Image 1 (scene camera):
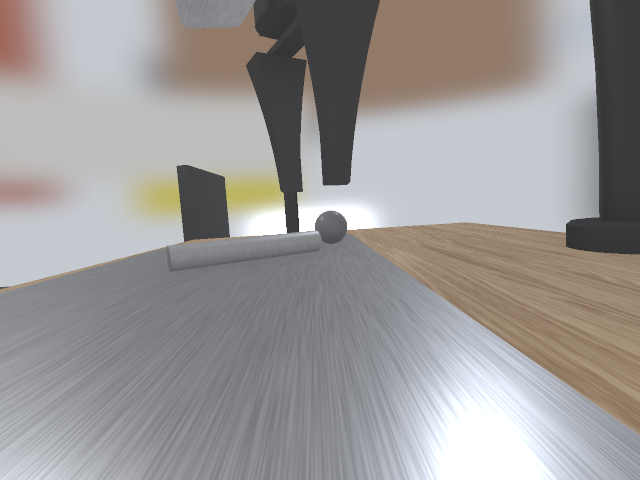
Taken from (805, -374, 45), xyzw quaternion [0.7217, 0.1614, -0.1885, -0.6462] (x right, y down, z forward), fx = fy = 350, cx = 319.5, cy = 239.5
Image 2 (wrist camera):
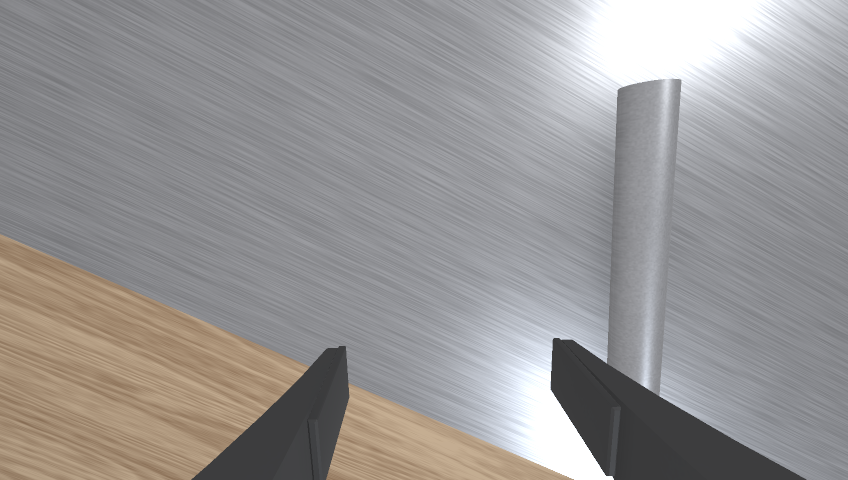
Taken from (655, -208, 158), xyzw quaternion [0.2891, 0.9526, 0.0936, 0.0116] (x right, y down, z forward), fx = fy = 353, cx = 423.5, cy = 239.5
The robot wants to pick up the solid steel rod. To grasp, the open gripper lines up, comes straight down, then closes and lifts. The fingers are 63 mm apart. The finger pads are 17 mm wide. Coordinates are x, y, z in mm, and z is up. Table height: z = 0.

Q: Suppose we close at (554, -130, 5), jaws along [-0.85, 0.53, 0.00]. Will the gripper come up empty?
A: Yes
